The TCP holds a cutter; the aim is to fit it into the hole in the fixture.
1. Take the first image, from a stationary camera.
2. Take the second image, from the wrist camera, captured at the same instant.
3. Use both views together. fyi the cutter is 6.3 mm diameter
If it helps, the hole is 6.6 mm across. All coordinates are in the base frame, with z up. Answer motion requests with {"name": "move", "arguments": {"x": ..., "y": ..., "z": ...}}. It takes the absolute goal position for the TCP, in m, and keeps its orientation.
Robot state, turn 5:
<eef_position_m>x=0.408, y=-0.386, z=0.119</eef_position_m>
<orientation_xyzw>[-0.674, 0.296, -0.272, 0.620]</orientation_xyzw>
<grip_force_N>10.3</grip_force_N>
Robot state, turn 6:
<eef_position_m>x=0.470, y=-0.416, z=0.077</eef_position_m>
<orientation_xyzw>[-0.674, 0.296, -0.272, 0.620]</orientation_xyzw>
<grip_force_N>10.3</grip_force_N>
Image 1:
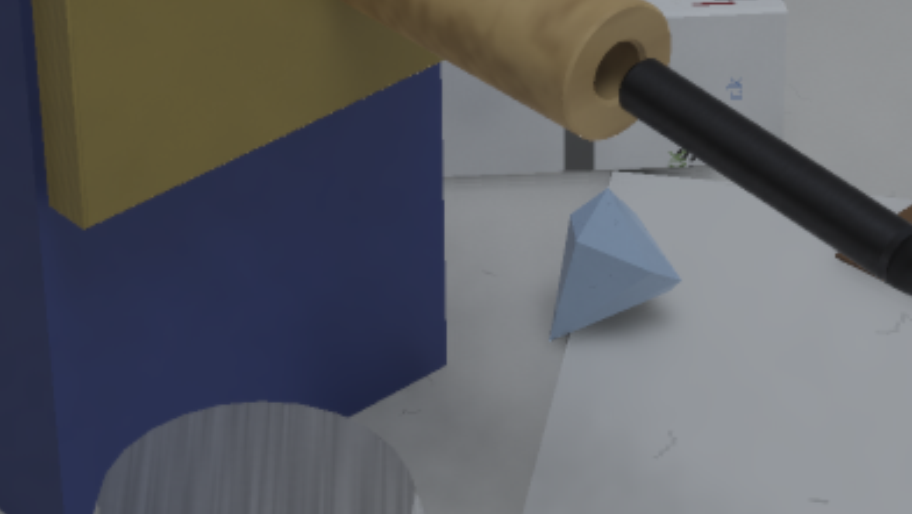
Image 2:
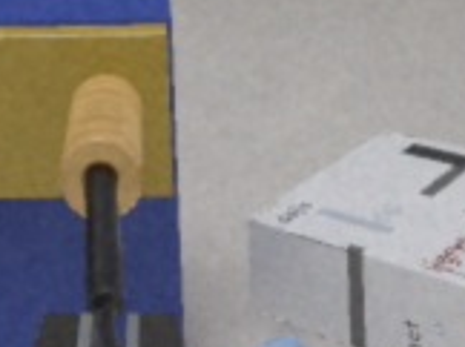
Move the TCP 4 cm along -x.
{"name": "move", "arguments": {"x": 0.430, "y": -0.416, "z": 0.077}}
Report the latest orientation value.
[-0.674, 0.296, -0.272, 0.620]
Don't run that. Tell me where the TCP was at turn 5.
x=0.408, y=-0.386, z=0.119
